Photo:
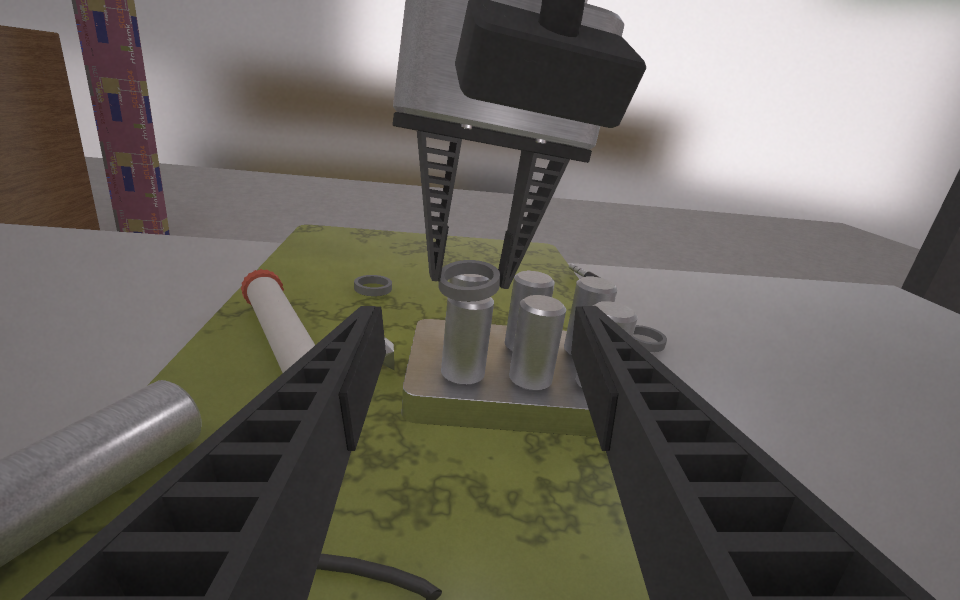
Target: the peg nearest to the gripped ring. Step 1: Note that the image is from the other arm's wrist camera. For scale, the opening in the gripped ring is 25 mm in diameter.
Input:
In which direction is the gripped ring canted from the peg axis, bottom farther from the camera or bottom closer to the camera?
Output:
Farther
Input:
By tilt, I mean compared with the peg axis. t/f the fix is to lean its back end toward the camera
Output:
false
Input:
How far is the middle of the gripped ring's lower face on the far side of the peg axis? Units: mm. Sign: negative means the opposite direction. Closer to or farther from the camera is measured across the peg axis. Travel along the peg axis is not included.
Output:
-1
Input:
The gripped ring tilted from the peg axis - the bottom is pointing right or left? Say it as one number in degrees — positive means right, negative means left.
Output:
+6
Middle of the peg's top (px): (471, 296)
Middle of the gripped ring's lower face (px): (469, 285)
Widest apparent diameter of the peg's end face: 39 px
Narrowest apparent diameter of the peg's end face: 15 px
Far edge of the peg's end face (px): (471, 288)
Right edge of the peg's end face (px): (490, 298)
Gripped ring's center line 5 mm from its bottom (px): (469, 277)
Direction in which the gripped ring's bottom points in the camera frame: [0.01, 0.84, 0.54]
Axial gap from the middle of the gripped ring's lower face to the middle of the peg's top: 6 mm
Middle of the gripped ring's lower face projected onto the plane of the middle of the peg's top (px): (468, 296)
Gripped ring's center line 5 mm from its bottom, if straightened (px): (470, 276)
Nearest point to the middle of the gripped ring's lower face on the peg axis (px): (472, 285)
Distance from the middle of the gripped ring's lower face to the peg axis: 2 mm
